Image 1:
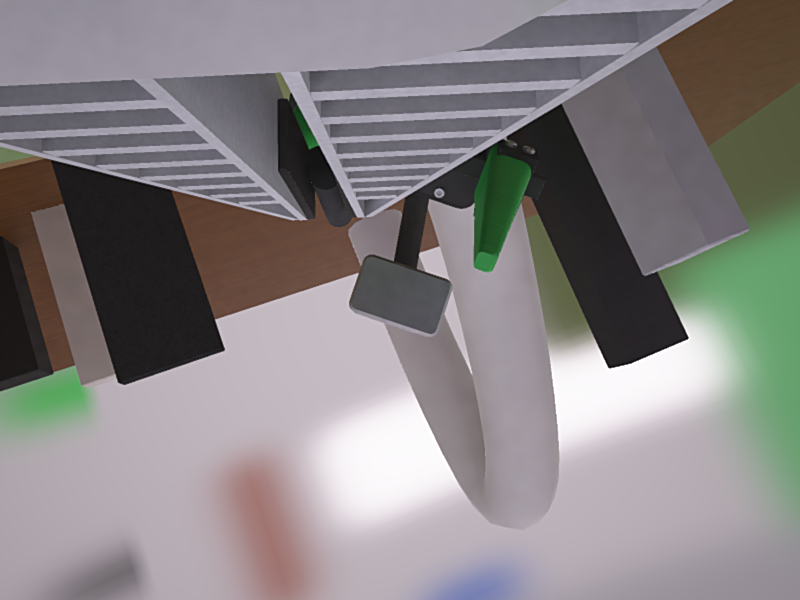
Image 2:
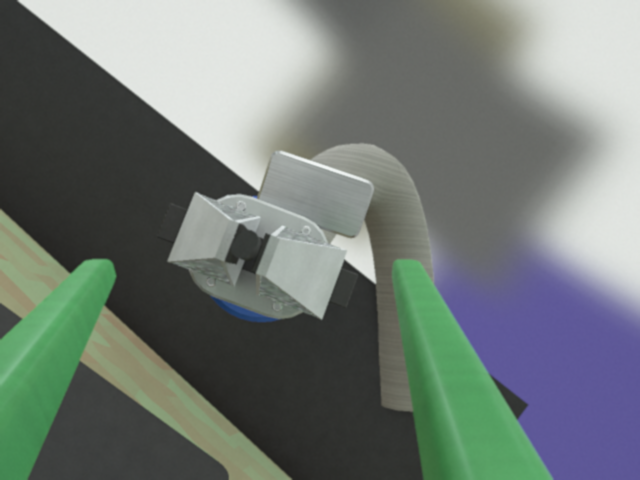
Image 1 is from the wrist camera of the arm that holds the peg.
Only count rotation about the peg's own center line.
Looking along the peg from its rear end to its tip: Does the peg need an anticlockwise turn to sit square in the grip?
no
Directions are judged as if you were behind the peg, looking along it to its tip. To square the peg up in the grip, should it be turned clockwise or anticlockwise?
clockwise
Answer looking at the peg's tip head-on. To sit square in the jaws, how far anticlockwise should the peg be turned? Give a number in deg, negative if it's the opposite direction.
19
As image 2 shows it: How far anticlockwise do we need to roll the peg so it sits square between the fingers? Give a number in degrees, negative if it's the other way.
19
